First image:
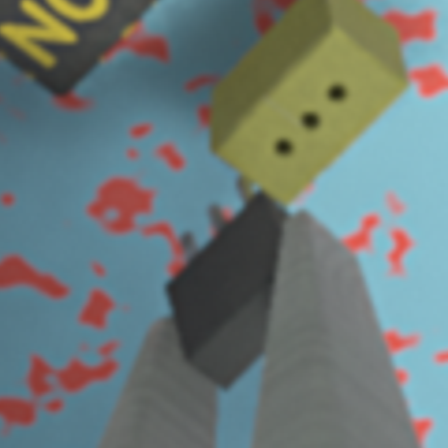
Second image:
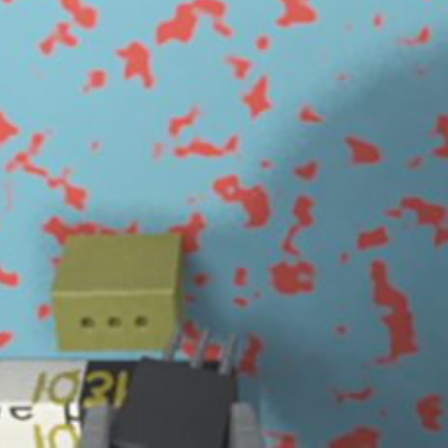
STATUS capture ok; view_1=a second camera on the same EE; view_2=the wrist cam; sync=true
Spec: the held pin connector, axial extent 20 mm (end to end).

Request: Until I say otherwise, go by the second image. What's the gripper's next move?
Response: Swing the held pin connector's back end 12° to the right, pivoting on its tip. Twist it 5° anticlockwise, as seen from its back end. Shift the held pin connector 12 mm to the left and 1 mm further from the camera. Then push it straight in.
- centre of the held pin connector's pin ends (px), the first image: (214, 210)
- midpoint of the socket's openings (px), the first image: (309, 121)
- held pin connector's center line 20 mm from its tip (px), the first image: (258, 323)
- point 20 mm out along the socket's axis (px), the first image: (322, 251)
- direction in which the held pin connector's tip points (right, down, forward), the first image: [-0.24, -0.30, 0.92]
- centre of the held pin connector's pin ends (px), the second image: (206, 334)
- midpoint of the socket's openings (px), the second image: (114, 323)
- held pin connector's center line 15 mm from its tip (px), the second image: (173, 430)
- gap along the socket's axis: 1 mm
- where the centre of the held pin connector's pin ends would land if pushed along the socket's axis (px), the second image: (206, 328)
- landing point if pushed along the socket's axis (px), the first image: (214, 204)
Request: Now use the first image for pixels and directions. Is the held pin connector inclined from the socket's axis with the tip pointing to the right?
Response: no
